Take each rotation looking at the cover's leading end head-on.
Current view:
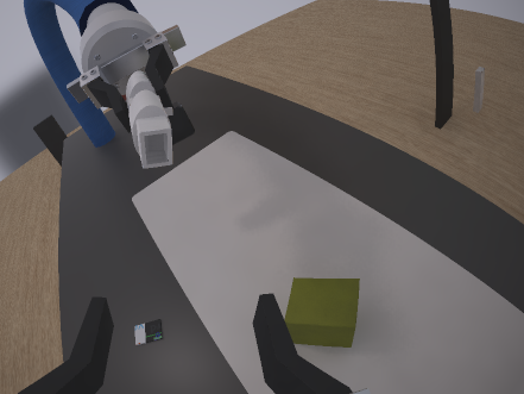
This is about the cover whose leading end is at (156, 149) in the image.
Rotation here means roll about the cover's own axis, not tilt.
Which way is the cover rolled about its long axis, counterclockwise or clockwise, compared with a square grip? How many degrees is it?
clockwise, 23°
